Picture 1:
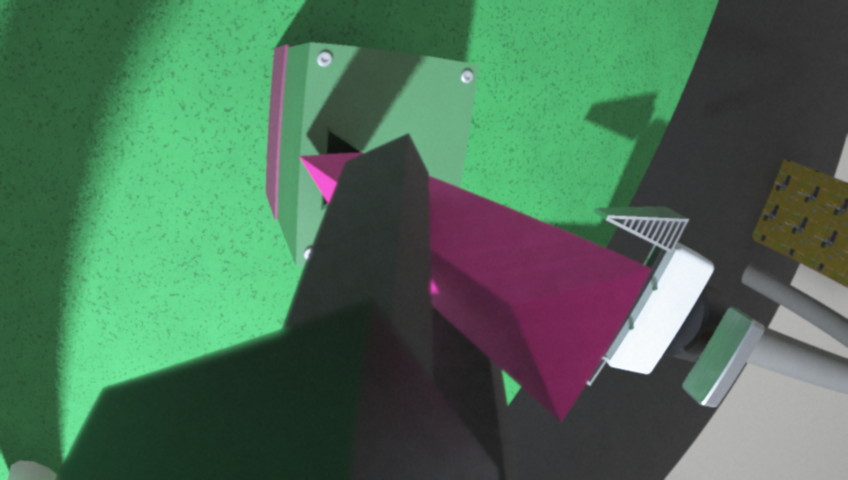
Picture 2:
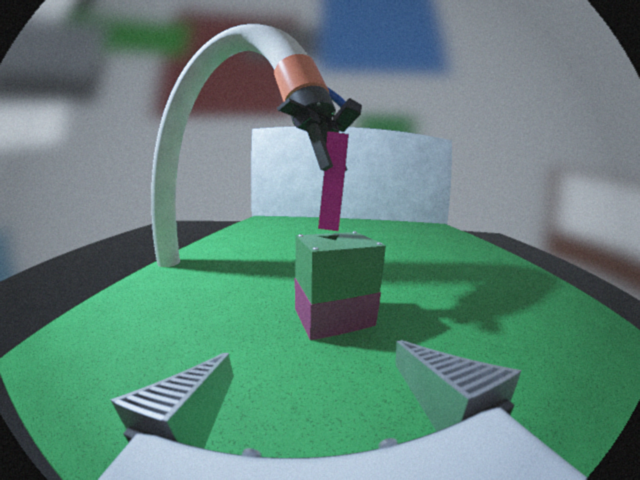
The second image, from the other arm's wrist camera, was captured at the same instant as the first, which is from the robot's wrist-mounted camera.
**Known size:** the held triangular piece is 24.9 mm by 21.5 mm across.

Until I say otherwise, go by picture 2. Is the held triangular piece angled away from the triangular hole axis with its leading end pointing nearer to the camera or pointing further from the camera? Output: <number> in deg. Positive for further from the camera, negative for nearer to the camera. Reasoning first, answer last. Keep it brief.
If it were straight, the held triangular piece would be seen about 78° from end-on
It's seen about 80° from end-on
Its tail end leans 80 - 78 = 2° further from the camera, so its leading end points nearer to the camera
Answer: -2
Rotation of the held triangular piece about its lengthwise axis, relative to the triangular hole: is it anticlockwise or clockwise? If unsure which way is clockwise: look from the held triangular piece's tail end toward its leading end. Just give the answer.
anticlockwise
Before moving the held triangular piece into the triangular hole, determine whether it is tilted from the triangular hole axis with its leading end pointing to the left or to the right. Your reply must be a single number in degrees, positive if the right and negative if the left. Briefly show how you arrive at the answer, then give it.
Leading end at (328, 229)
50 mm back along its center line: (333, 188)
If it were straight, that would be at (329, 187)
The difference has a component of 3.2 px to the right
At about 0.85 px/mm, that's 3.2 / 0.85 = 3.8 mm
Its tail end leans asin(3.8 / 50) = 4° that way, so its leading end points to the left
Answer: -4
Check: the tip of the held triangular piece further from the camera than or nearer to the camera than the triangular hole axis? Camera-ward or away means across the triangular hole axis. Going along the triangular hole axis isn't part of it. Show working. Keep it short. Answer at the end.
Picture 2: leading end at (328, 229), triangular hole at (330, 237)
Picture 1: leading end at (334, 174), triangular hole at (347, 169)
Let g be the gap along the axis, d the offset away from picture 2's camera, and s the offset to the right in picture 2
s ≈ -2.5 mm
In picture 2 it looks 9.4 mm out along the axis: 0.97 g + 0.23 d = 9.4
In picture 1 it looks -2.5 mm out along the axis: 0.36 g - 0.9 d - 0.26 s = -2.5
Solving: g = 8.1 mm, d = 6.7 mm
Answer: further
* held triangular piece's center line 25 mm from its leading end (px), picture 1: (355, 188)
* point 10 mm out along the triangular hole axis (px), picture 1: (355, 176)
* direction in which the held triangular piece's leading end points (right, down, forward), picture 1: [-0.44, -0.30, 0.85]
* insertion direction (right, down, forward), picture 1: [-0.43, -0.38, 0.82]
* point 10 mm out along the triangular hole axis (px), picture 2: (330, 228)
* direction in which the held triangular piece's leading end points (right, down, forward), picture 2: [-0.10, 0.97, 0.22]
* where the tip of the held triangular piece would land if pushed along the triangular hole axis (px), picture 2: (328, 235)
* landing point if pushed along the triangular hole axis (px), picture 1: (328, 168)
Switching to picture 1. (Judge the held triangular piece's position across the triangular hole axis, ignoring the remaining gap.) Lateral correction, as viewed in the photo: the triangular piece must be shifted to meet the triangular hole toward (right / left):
Right
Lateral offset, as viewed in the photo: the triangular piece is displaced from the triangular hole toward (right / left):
Left
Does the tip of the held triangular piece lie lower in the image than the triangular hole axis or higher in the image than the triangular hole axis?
higher
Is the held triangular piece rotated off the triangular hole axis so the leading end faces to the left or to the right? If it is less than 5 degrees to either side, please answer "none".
none
